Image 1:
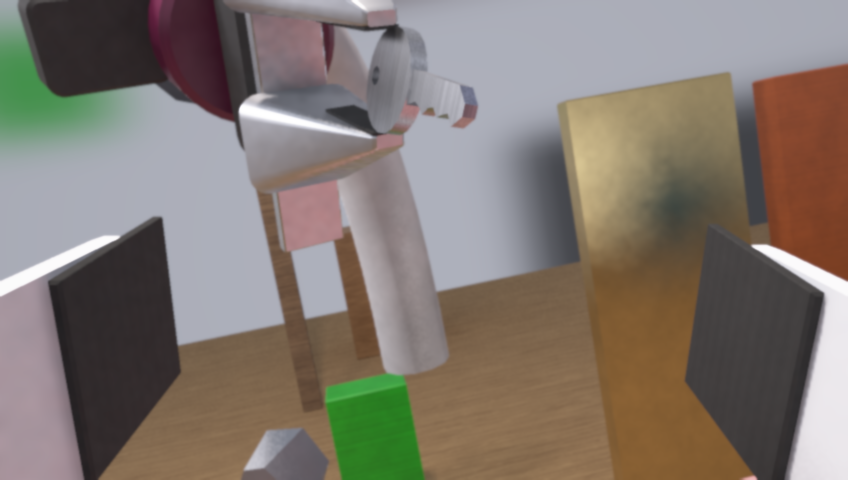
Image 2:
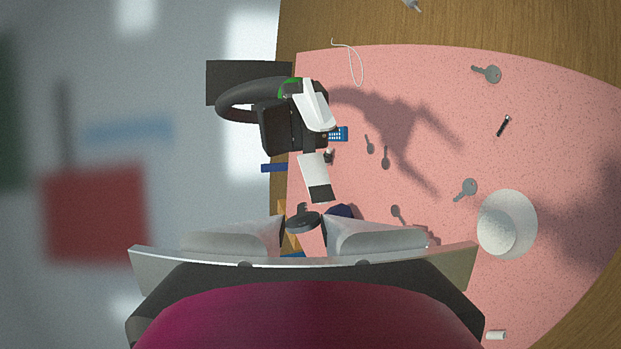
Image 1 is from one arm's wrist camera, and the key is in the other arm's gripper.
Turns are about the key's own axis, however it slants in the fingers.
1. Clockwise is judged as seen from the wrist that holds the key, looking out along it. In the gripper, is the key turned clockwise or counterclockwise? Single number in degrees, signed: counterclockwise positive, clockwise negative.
15
